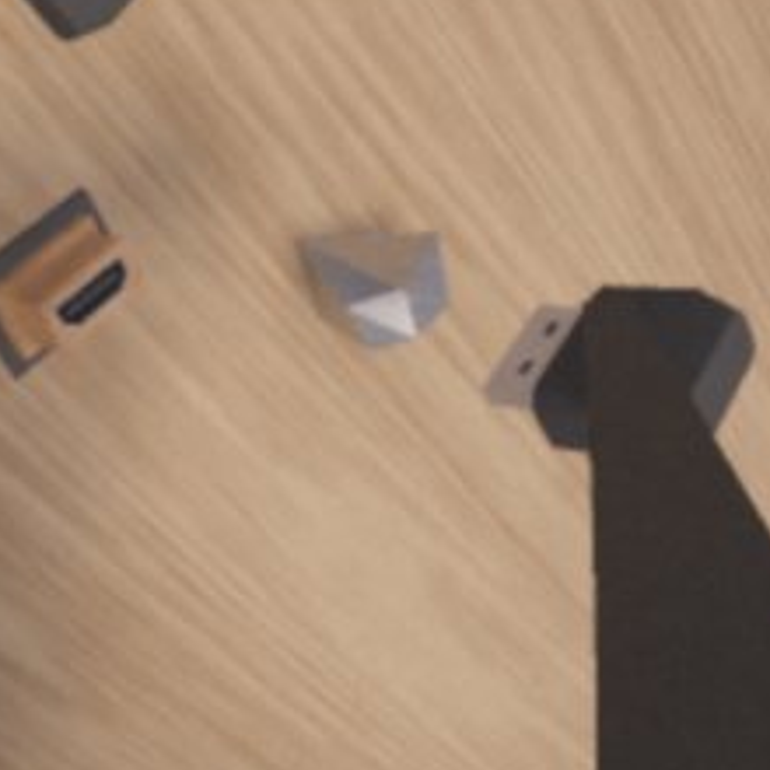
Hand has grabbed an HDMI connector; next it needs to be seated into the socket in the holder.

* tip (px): (516, 358)
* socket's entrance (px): (94, 294)
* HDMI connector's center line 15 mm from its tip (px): (624, 368)
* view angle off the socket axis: 36 degrees
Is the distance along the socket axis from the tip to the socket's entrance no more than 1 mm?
no
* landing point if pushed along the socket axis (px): (124, 286)
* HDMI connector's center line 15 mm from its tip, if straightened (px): (625, 375)
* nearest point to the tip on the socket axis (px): (485, 374)
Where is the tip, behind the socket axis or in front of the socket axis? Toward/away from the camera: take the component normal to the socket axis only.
behind
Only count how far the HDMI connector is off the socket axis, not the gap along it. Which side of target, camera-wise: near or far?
Far.
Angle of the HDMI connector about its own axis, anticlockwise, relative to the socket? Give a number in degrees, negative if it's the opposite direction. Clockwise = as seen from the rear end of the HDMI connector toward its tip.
5
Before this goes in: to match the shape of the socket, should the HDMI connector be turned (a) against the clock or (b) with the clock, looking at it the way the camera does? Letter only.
b
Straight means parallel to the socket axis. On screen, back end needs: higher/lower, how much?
Lower, 3°
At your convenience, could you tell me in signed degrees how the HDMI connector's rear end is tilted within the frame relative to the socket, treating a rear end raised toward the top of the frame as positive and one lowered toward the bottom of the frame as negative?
+3°
